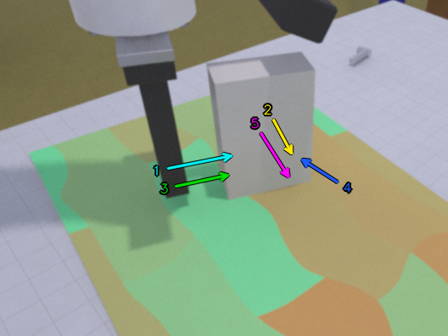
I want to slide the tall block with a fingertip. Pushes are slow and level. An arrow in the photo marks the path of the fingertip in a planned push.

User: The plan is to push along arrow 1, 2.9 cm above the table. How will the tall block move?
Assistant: It slides along with almost no turn.
